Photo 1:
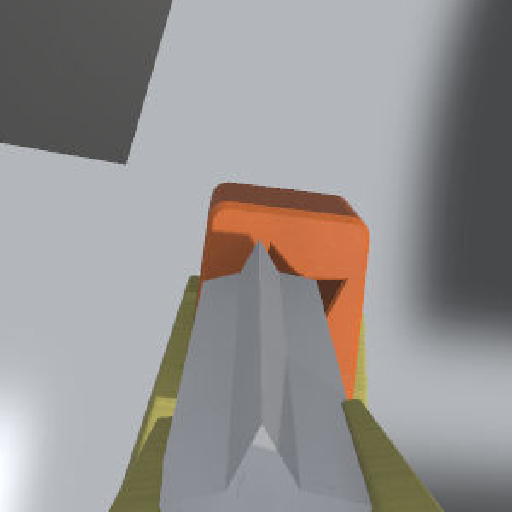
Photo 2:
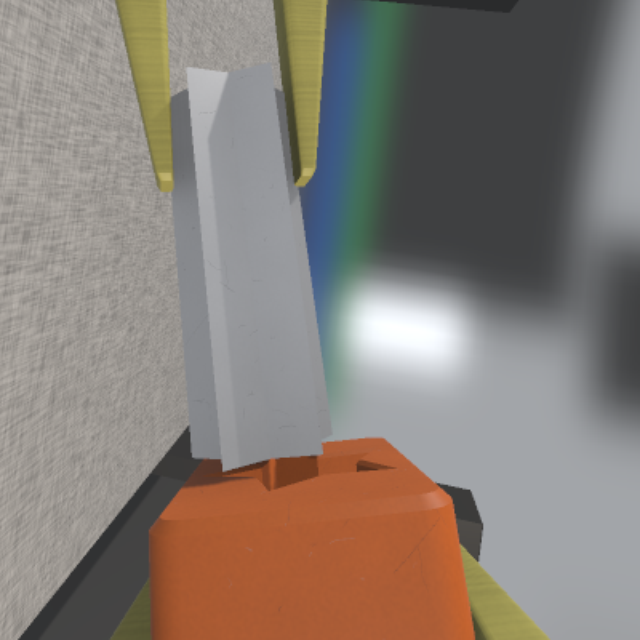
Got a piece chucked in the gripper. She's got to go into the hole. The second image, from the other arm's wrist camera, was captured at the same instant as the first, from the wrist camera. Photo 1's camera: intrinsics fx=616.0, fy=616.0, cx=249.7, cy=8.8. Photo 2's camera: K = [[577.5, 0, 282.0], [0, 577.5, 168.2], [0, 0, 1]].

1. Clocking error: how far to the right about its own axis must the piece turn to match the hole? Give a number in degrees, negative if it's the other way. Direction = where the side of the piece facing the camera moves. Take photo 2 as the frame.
+10.1

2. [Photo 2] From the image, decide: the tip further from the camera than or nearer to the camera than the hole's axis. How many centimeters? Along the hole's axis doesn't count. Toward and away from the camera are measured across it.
further, 0.6 cm

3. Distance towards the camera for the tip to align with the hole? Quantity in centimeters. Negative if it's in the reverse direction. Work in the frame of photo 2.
+0.6

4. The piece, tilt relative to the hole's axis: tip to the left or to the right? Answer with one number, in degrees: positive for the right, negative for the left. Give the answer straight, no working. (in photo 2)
+1.8

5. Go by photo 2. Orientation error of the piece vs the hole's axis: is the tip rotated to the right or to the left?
right

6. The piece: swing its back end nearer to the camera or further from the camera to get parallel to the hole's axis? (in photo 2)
further

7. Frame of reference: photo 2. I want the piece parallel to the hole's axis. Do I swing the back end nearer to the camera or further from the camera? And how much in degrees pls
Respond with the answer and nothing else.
further, 2.1 degrees

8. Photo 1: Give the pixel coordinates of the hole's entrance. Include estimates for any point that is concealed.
x=283, y=316

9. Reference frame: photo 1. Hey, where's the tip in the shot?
x=260, y=299

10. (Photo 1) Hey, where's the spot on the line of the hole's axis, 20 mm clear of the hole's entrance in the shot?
x=289, y=344

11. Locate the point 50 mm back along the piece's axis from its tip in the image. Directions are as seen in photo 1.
x=261, y=385

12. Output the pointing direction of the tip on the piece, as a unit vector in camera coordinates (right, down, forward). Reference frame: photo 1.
[0.01, 0.06, 1.00]

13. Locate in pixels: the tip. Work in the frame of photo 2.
x=266, y=450

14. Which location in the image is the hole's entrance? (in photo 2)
x=302, y=465

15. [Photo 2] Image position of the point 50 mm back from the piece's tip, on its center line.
x=244, y=250

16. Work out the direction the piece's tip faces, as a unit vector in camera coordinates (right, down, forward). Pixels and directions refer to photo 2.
[0.13, 0.96, -0.26]

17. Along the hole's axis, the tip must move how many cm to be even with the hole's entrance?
0.3 cm

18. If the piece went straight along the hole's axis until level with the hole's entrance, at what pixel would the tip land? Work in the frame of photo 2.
x=267, y=464

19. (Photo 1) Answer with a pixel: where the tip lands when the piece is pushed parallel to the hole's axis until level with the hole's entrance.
x=259, y=295
